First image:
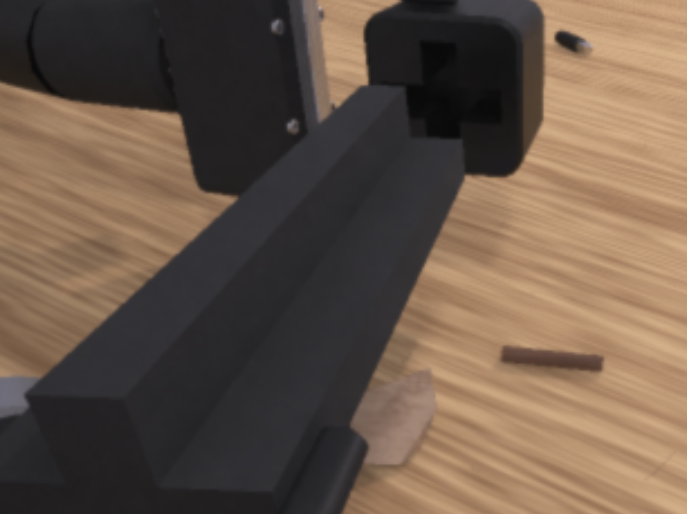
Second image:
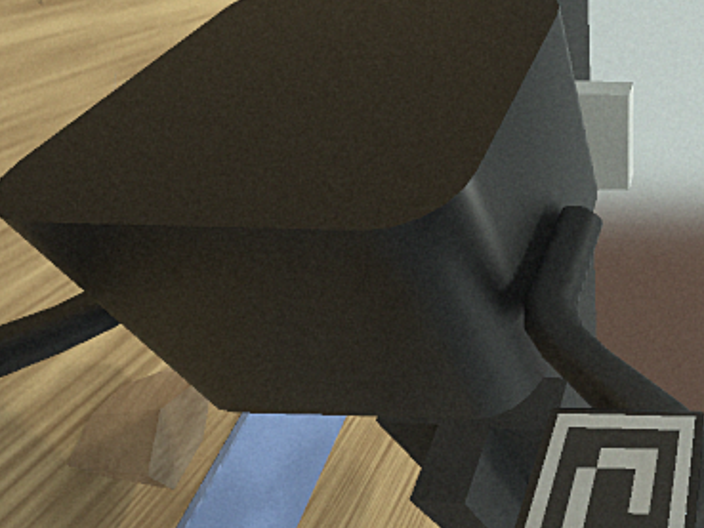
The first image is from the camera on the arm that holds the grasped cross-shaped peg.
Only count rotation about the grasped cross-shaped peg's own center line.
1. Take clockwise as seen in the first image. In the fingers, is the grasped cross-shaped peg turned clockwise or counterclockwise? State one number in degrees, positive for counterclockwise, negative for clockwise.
0
